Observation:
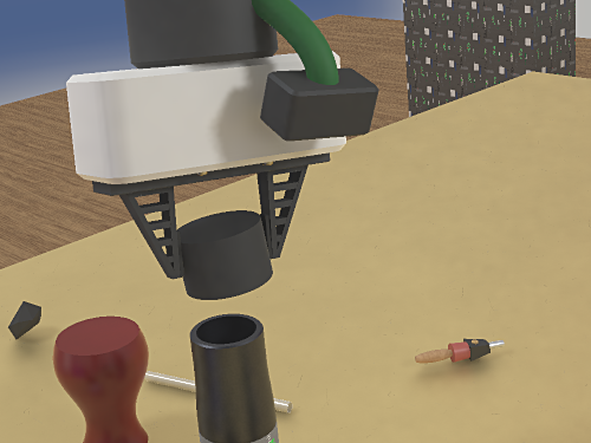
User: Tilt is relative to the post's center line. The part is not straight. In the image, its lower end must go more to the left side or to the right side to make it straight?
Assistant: left
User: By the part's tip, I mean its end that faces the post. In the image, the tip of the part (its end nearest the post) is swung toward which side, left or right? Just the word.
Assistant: right
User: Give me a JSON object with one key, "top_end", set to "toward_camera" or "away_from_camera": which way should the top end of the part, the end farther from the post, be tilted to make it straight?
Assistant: {"top_end": "toward_camera"}
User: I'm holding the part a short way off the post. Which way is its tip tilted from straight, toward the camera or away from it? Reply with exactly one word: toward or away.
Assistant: toward
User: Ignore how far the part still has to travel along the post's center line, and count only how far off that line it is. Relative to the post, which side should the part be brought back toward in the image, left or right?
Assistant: Left
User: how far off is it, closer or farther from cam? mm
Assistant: closer, 11.9 mm
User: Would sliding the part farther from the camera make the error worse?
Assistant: No
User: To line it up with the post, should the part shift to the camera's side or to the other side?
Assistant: the other side
